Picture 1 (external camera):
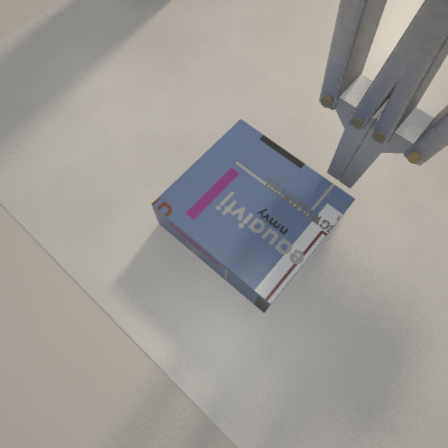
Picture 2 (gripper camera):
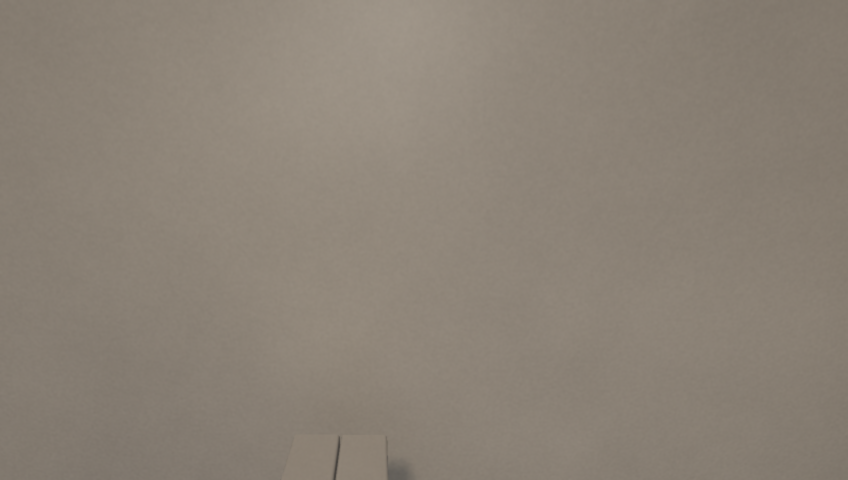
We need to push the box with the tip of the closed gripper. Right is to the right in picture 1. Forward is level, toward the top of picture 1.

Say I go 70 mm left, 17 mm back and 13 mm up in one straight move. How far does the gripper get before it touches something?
About 13 mm
